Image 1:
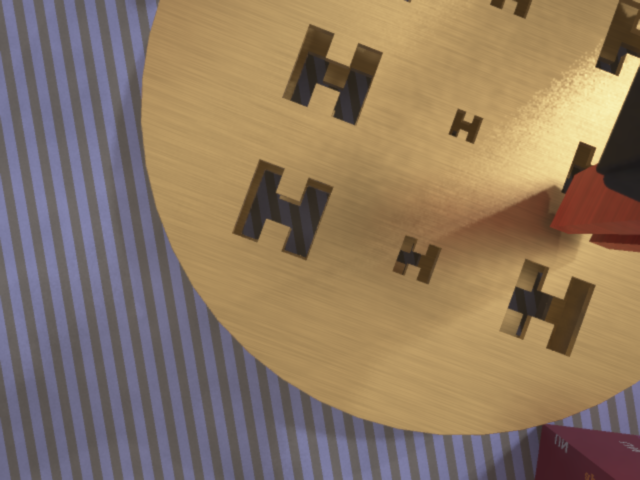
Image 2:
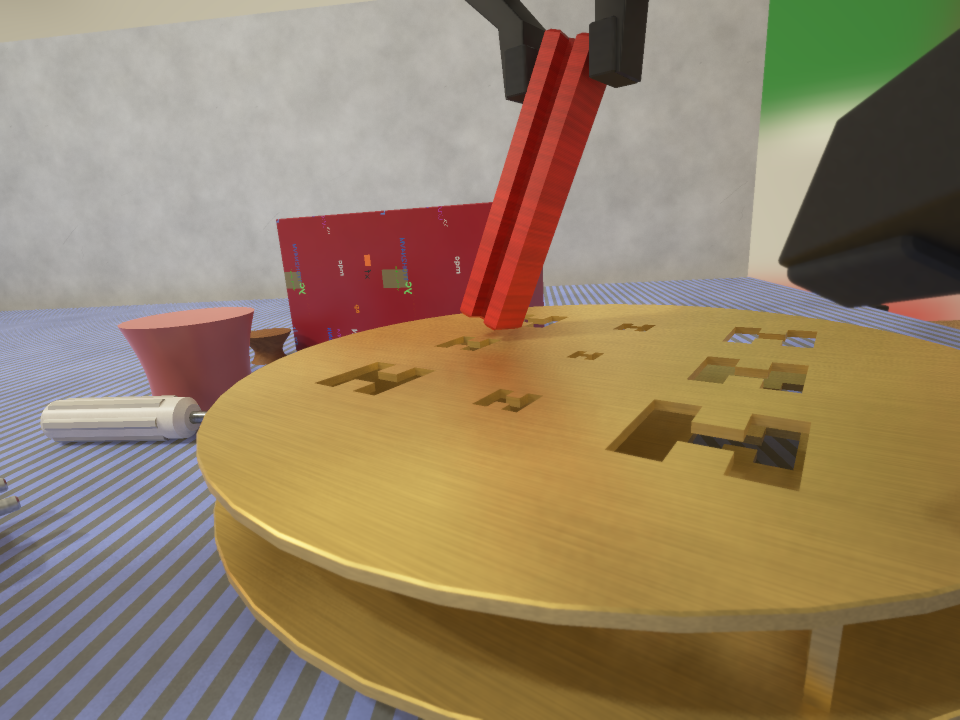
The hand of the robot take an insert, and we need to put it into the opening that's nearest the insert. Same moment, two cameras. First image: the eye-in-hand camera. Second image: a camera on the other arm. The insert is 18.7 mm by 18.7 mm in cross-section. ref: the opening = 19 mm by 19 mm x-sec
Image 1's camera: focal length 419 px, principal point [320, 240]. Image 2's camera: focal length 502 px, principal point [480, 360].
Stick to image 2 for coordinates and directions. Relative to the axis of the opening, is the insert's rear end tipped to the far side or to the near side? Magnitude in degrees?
Near side, 5°

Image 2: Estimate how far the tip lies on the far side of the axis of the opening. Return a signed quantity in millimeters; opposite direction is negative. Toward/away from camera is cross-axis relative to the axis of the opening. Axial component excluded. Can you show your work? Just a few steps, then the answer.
Image 2: tip at [490, 321], opening at [468, 343]
Image 1: tip at [590, 211], opening at [595, 176]
Let g be the gap along the axis, d the offset away from image 2's camera, and s the offset to the right in image 2
s ≈ 9.1 mm
In image 2 it looks 8.2 mm out along the axis: 0.97 g + 0.22 d - 0.01 s = 8.2
In image 1 it looks 11.2 mm across the axis (down is positive): 1.0 d + 0.06 s = 11.2
Solving: g = 6.1 mm, d = 10.7 mm
=> +10.7

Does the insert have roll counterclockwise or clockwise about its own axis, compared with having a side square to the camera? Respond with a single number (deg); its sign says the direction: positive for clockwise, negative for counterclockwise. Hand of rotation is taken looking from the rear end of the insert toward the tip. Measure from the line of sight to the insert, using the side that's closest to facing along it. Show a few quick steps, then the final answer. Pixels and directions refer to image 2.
Across its tip, its midline runs from [475, 313] to [505, 329]
Square to the camera, that would run from [471, 315] to [509, 327]
So it's rolled about 33° clockwise
=> +33

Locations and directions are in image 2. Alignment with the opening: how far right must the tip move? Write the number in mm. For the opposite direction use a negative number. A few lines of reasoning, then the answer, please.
Tip at [490, 321], opening at [468, 343]
Gap along the axis ≈ 6.0 mm
Pushed straight in, it lands at [490, 335]
Its miss has a component of 22.9 px right
Scale that way ≈ 2.51 px/mm
Offset = 22.9 / 2.51 = 9.1 mm
=> -9.1
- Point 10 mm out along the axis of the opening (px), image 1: [616, 171]
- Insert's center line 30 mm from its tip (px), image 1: [623, 206]
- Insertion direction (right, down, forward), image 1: [-0.04, 0.00, 1.00]
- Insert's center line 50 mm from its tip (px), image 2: [530, 197]
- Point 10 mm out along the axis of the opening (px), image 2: [466, 317]
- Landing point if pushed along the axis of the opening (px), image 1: [578, 212]
